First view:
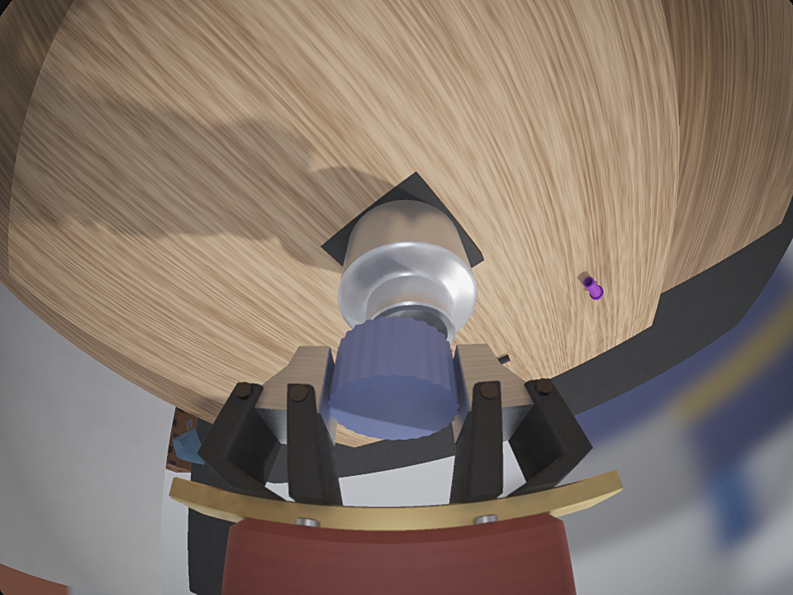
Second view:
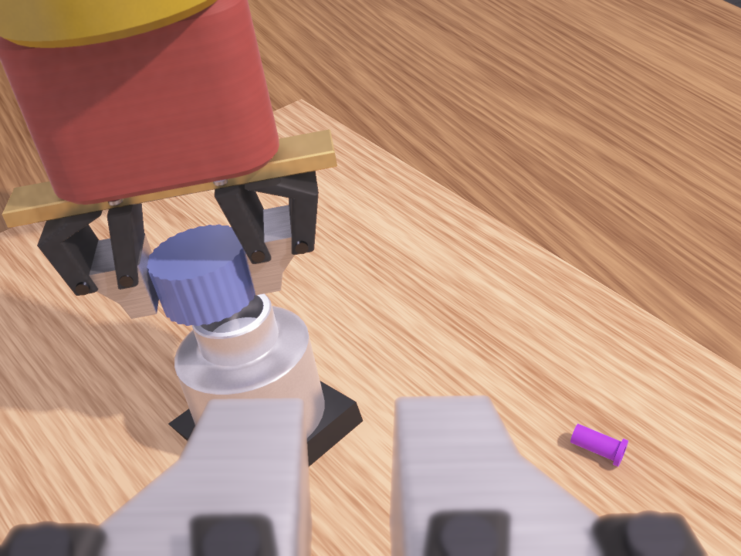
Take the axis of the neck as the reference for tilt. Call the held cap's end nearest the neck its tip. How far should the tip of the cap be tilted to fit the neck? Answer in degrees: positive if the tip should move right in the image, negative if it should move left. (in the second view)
-2°
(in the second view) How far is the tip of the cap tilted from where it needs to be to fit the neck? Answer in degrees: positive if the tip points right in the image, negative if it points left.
+2°
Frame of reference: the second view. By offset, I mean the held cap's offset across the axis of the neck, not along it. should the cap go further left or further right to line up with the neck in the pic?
further right
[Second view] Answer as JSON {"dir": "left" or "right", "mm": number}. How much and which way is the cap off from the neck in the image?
{"dir": "left", "mm": 5}
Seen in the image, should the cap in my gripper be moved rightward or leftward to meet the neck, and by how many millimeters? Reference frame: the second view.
Rightward, 5 mm
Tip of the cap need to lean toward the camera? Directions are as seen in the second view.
No
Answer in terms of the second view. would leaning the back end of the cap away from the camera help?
no
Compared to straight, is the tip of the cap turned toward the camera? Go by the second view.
Yes
